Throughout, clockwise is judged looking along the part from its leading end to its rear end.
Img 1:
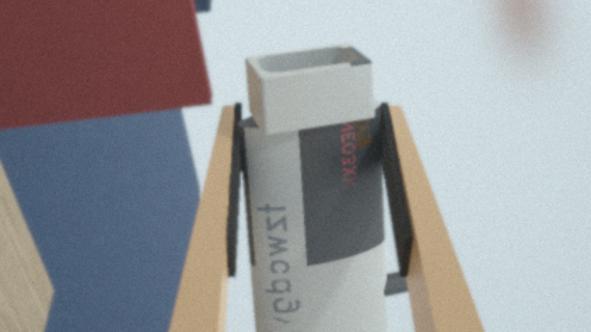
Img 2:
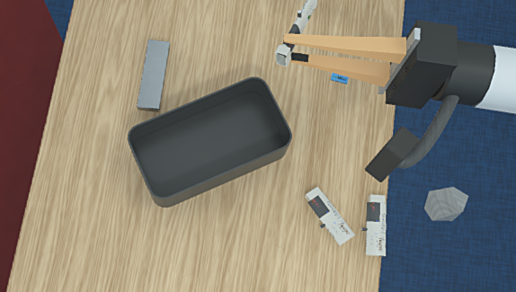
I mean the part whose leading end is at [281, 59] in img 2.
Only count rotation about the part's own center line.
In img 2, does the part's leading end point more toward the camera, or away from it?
toward
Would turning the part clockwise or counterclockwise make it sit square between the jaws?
clockwise
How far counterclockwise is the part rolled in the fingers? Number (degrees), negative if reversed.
14
